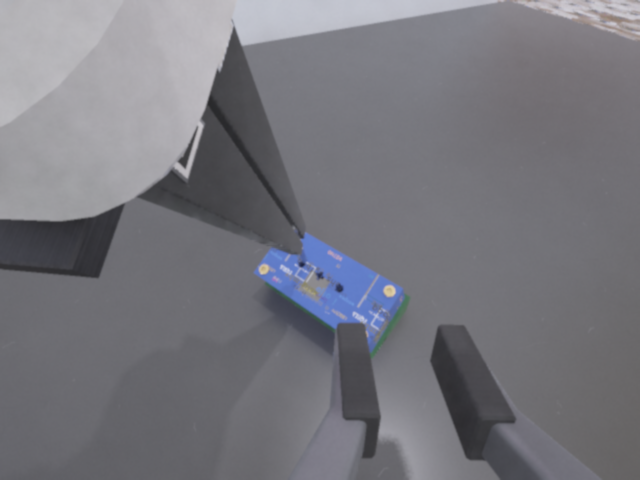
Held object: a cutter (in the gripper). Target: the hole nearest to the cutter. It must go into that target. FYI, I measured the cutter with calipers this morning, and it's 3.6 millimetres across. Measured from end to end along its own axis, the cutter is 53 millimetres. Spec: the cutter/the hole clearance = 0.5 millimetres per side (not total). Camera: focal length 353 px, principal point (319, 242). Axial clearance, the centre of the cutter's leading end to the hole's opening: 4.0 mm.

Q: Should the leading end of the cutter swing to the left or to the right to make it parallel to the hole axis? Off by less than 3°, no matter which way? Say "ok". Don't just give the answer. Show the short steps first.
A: Leading end at (304, 260)
50 mm back along its center line: (293, 229)
If it were straight, that would be at (274, 229)
The difference has a component of 18.0 px to the right
At about 1.93 px/mm, that's 18.0 / 1.93 = 9.3 mm
Its rear end leans asin(9.3 / 50) = 11° that way, so its leading end points to the left
=> right

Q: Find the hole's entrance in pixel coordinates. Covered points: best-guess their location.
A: (301, 264)

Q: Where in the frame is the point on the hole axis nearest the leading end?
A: (299, 262)

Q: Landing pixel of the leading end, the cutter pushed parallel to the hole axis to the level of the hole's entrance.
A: (306, 262)

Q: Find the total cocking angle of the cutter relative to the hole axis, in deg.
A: 11°
